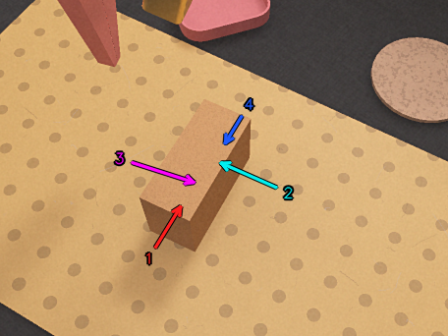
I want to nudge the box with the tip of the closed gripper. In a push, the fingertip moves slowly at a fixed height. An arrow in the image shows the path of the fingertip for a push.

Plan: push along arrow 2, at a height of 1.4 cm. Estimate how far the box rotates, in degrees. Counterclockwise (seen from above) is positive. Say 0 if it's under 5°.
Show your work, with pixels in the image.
The push goes from (276, 187) to (221, 163).
In the image, it goes mostly left.
The center of mass is at (199, 175). Projected to the push's height, it's at (200, 184).
The push's line passes above the center of mass.
Pushing left, above the center of mass, turns it counterclockwise.
Answer: 22
